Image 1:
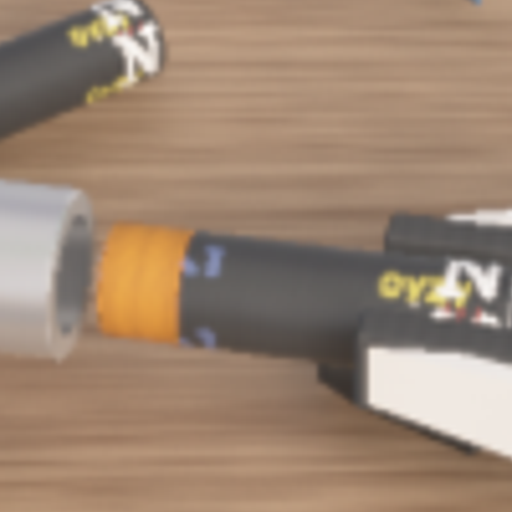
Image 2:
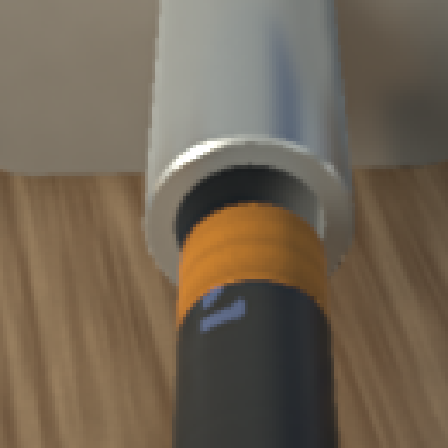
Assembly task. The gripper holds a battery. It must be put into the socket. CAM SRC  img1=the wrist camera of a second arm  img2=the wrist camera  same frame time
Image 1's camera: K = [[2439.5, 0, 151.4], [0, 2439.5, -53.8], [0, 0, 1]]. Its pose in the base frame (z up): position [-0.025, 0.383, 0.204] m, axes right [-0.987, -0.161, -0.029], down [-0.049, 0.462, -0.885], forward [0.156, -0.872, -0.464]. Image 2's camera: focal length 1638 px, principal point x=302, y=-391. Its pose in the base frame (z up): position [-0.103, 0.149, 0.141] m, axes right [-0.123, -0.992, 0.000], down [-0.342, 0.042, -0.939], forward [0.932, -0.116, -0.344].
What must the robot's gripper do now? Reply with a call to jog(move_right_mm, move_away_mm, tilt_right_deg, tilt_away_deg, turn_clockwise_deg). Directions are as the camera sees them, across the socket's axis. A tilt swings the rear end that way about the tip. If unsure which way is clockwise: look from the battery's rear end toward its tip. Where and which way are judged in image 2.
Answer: jog(-0.3, 0.0, 0, 0, 0)
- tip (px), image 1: x=110, y=277
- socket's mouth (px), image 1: x=72, y=274
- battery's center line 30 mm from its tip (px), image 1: x=348, y=307
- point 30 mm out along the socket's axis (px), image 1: x=309, y=304
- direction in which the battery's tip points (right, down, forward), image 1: [-0.97, -0.09, 0.23]
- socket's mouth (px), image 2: x=249, y=226
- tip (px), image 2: x=253, y=260
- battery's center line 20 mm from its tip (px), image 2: x=255, y=427
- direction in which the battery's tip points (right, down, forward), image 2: [-0.04, -0.34, 0.94]
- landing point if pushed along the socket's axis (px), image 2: x=252, y=226
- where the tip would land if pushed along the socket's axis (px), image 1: x=73, y=273

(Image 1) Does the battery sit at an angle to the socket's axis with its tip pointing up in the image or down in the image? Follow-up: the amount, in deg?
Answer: 0°
